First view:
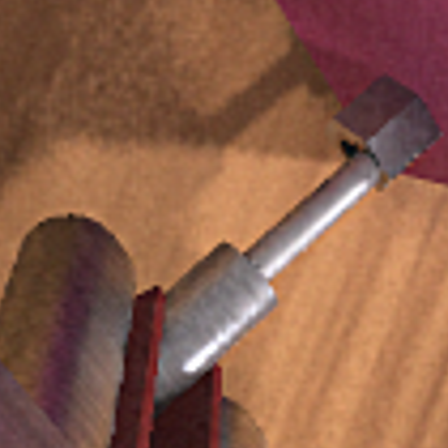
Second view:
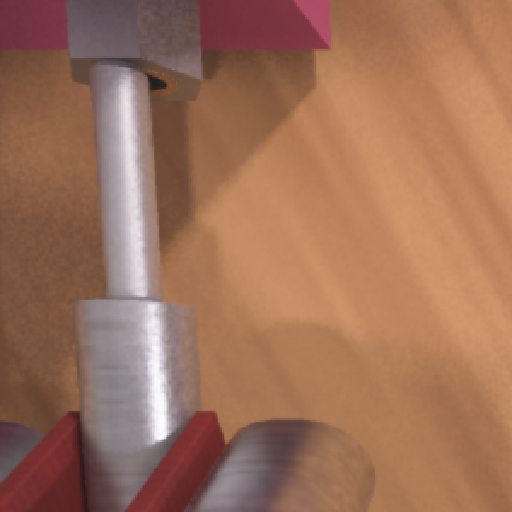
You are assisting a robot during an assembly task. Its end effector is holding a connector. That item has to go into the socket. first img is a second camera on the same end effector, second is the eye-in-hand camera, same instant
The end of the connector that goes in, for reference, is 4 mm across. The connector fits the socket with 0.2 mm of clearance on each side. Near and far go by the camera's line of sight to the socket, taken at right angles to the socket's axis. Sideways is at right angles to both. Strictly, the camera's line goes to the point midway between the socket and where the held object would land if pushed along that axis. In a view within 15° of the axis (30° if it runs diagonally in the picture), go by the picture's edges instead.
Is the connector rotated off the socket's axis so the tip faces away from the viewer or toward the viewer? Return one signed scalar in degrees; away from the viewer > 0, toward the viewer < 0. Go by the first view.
0
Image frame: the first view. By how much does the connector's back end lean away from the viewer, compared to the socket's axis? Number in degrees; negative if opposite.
0
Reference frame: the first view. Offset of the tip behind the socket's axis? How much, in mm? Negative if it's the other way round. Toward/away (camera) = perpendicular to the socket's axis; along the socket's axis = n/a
-2.8
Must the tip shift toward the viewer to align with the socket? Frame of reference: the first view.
No
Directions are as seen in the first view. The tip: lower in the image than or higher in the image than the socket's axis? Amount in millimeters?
1.7 mm lower
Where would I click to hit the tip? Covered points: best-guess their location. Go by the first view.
[372, 162]
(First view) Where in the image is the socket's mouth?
[356, 155]
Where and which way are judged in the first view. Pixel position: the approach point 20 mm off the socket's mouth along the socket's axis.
[221, 276]
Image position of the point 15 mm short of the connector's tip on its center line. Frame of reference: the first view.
[270, 254]
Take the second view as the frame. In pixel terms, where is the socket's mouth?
[137, 80]
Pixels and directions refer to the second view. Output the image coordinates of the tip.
[118, 66]
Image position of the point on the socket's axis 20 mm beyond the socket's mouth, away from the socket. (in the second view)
[154, 334]
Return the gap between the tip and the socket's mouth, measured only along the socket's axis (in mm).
0.1
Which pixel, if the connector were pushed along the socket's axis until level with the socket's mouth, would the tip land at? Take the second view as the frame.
[118, 64]
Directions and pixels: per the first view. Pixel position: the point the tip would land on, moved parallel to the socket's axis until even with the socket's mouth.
[373, 162]
